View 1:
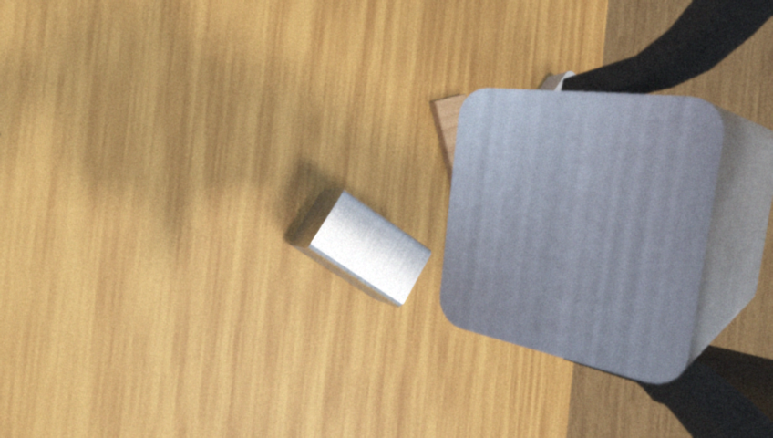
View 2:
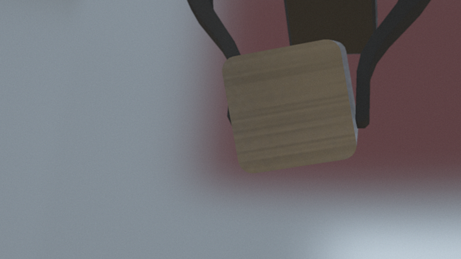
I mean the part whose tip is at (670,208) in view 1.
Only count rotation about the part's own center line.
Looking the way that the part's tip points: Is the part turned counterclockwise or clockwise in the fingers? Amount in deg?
clockwise, 9 degrees

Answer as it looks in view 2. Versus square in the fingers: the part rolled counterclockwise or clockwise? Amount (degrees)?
counterclockwise, 9 degrees

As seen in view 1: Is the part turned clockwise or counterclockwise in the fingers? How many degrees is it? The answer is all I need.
clockwise, 9 degrees
